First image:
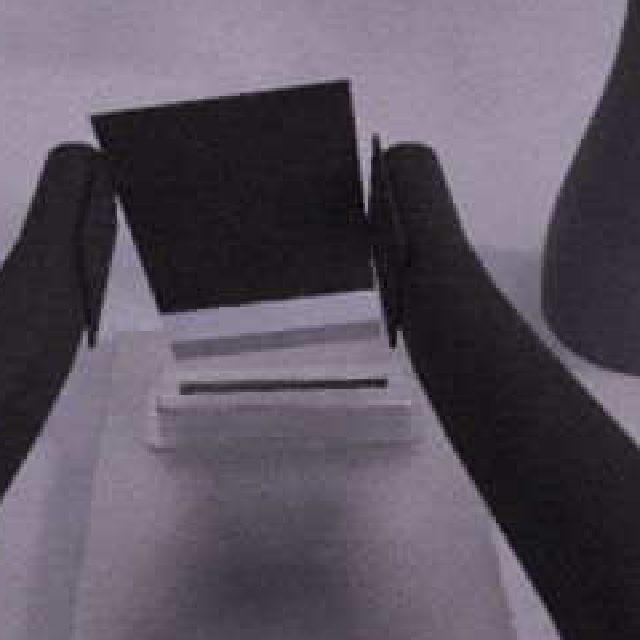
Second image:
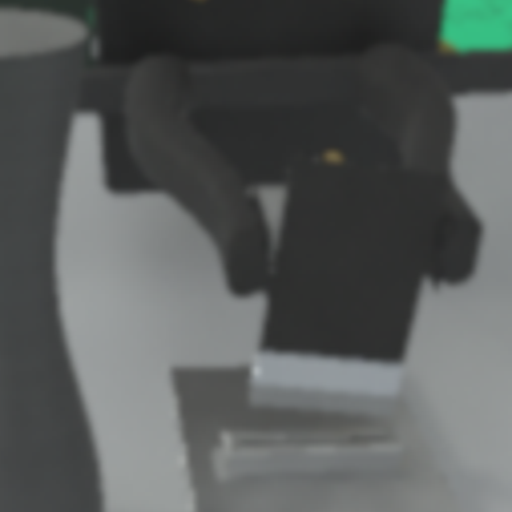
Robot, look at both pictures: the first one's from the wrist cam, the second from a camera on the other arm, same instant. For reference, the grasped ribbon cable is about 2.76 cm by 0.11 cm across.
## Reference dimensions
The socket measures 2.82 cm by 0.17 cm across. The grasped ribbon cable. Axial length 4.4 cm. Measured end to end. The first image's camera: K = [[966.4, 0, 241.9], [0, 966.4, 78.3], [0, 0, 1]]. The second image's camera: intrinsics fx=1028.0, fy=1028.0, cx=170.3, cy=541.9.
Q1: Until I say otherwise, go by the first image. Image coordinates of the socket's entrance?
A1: [282, 384]
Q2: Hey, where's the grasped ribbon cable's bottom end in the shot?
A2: [277, 345]
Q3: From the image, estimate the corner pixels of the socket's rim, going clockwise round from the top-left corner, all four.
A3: [179, 383], [385, 376], [387, 386], [179, 392]
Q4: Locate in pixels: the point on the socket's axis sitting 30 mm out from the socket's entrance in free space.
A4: [276, 208]
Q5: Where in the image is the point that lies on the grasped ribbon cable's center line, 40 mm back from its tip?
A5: [224, 126]
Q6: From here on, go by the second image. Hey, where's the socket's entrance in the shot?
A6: [313, 438]
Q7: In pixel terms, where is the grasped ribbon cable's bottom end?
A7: [320, 409]
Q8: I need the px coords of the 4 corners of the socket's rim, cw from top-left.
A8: [240, 438], [384, 434], [386, 438], [242, 443]
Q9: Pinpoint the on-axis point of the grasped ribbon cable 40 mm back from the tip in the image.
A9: [366, 189]
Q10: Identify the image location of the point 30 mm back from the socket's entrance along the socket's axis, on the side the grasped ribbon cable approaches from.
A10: [332, 293]
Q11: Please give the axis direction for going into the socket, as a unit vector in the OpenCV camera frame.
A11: [-0.02, 0.78, 0.62]
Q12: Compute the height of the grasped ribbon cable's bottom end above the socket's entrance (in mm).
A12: 6.8 mm
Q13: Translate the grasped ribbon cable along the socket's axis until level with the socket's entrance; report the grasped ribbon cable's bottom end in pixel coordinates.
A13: [317, 439]
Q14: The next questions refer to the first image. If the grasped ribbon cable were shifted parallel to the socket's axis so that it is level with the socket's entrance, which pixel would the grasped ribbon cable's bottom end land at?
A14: [278, 382]
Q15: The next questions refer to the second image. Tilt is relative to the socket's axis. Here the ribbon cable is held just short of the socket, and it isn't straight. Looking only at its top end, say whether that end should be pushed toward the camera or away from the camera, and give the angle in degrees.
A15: Toward the camera, 11°
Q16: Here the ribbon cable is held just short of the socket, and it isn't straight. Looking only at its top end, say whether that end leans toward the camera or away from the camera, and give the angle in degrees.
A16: Away from the camera, 11°
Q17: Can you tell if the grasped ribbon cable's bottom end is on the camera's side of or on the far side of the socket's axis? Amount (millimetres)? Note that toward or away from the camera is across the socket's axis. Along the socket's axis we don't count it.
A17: camera's side, 0.3 mm
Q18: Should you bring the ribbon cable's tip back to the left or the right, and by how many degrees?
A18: The right, 4°
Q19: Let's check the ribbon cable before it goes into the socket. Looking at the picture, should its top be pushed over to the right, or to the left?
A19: Left
